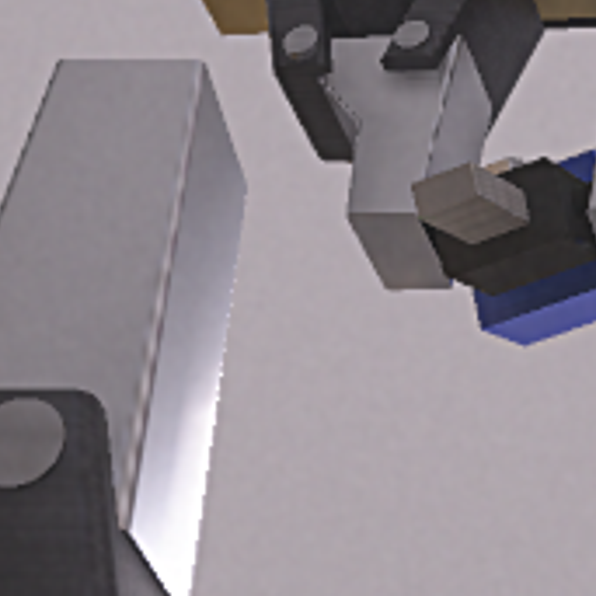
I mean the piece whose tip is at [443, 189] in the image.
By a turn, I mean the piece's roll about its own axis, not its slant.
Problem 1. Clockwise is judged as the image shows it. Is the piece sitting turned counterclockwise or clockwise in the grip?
counterclockwise
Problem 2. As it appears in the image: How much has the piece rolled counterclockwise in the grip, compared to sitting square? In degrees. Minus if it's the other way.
17.0
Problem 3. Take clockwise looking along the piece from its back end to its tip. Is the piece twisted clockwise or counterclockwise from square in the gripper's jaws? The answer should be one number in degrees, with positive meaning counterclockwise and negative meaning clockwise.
-17.0
